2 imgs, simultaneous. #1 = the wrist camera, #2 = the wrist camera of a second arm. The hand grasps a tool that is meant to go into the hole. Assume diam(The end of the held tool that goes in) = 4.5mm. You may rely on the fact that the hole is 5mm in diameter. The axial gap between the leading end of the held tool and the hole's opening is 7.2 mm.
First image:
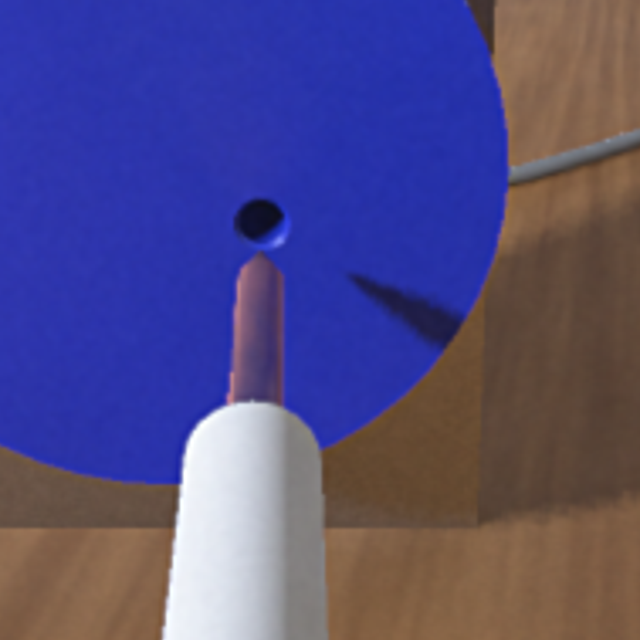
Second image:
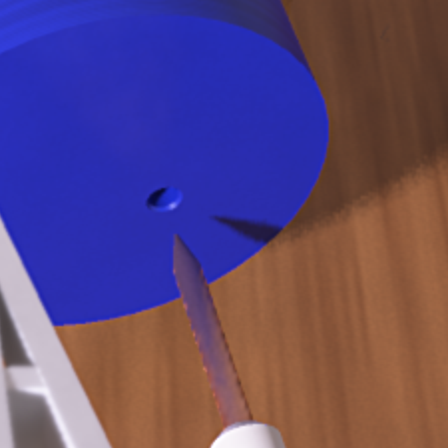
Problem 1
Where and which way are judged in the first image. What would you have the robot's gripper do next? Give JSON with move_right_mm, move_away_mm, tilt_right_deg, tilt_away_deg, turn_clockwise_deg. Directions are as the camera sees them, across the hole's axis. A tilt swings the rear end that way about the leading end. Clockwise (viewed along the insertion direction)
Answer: {"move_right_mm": -0.1, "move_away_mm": -0.2, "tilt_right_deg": 0, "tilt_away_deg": 0, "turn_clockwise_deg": 0}
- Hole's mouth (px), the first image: [262, 223]
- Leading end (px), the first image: [261, 253]
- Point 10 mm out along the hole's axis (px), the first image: [260, 263]
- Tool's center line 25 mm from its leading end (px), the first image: [256, 372]
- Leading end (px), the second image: [176, 234]
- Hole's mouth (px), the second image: [164, 199]
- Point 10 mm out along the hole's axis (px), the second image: [180, 247]
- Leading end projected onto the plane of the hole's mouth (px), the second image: [164, 200]
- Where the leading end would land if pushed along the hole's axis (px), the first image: [262, 226]
